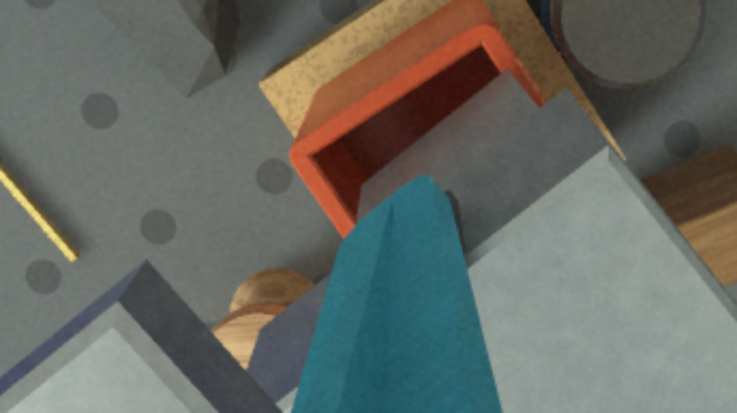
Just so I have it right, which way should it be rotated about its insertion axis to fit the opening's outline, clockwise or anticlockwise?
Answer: Clockwise
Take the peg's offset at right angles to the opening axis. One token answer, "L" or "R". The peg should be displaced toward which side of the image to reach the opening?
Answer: L
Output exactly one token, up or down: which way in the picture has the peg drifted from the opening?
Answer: down
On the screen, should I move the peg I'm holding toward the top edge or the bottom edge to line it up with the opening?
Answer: top
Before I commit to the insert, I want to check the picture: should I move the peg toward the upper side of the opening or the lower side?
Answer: Move it toward the upper side in the picture.
